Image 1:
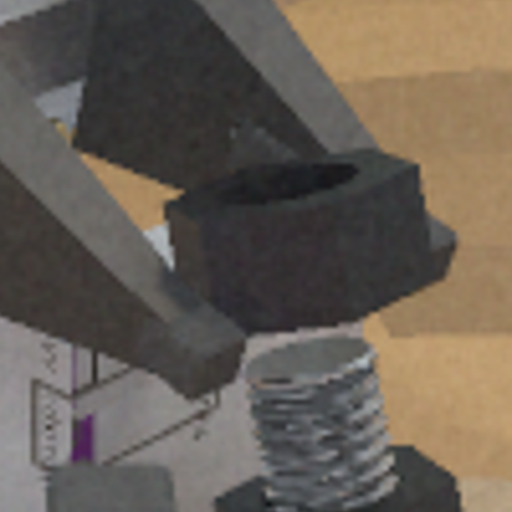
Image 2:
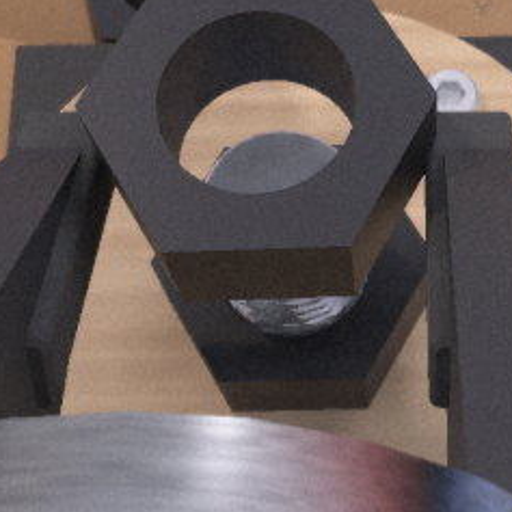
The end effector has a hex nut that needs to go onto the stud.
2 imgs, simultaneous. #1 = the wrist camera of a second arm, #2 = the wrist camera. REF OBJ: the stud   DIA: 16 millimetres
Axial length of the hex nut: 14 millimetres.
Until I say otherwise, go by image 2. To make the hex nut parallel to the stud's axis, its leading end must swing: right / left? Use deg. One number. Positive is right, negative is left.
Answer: 0
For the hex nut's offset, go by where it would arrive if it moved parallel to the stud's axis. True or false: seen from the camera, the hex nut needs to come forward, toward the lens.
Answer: True
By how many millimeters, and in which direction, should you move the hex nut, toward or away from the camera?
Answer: 1.3 mm toward the camera
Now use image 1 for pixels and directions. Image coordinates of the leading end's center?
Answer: [307, 299]
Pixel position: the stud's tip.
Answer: [307, 357]
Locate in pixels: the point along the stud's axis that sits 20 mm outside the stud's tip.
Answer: [277, 190]
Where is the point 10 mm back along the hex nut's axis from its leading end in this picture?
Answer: [292, 214]
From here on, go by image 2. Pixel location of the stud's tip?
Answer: [280, 203]
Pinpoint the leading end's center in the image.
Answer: [269, 162]
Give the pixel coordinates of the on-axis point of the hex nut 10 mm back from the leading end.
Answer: [260, 117]
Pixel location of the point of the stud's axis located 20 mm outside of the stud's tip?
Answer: [261, 116]
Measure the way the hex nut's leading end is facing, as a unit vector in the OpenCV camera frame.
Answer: [0.00, 0.39, 0.92]
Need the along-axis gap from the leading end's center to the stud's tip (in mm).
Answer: 7.0 mm
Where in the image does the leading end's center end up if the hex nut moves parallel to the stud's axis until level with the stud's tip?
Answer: [276, 190]
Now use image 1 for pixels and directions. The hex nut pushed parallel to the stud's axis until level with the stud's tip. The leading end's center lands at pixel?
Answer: [318, 356]
